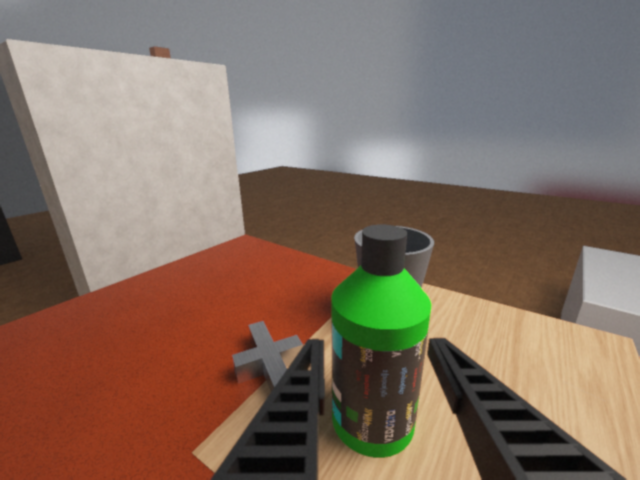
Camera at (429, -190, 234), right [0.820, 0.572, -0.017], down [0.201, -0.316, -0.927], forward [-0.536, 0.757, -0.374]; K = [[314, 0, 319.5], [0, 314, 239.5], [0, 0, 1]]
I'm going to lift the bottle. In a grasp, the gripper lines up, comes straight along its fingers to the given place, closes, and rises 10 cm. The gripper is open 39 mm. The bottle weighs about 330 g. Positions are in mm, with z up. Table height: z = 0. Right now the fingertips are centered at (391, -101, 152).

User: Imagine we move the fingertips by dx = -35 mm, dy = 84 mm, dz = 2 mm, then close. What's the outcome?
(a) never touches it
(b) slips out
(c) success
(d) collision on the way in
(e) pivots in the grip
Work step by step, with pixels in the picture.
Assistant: Open fingertips: (352, 247) and (413, 247)
Their height above the table: 154 mm
Way in: clear.
The fingers overlap it by 12 mm from their tips.
Width at the pads: 27 mm
Once gripped, the pads press on it about 10° from head-on.
Weight: about 330 g
Center of mass: (376, 353)
The pads can hold that.
Answer: c

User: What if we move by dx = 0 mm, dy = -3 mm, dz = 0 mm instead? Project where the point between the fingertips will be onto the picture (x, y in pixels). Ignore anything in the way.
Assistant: (372, 351)

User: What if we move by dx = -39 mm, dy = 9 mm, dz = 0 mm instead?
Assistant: (308, 303)

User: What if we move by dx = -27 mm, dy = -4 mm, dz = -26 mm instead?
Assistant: (313, 374)

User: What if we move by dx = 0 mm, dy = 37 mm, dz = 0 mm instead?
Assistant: (410, 301)

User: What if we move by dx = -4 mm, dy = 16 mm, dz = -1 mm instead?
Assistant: (384, 323)

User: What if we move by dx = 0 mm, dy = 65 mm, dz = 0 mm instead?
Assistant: (428, 277)

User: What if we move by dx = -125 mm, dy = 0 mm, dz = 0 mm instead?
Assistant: (182, 265)
